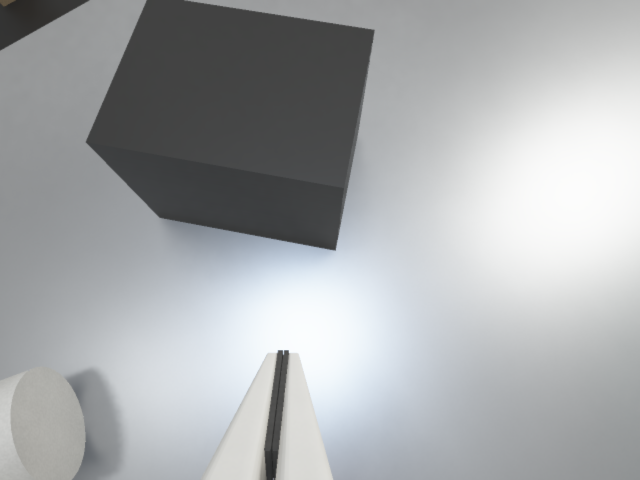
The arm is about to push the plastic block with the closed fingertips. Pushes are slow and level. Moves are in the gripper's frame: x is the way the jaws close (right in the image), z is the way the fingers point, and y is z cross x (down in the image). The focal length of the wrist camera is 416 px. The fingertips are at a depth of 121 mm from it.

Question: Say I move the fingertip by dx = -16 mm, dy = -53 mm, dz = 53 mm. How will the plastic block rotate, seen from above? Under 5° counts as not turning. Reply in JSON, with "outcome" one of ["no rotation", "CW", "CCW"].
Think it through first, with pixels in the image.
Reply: The push goes from (284, 365) to (244, 139).
In the image, it goes mostly up.
The center of mass is at (252, 136). Projected to the push's height, it's at (242, 100).
The push's line passes through the center of mass.
Pushing up, through the center of mass, slides it with almost no turn.
Answer: {"outcome": "no rotation"}

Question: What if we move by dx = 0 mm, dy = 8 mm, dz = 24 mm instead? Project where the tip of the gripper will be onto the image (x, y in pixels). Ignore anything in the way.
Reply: (290, 332)
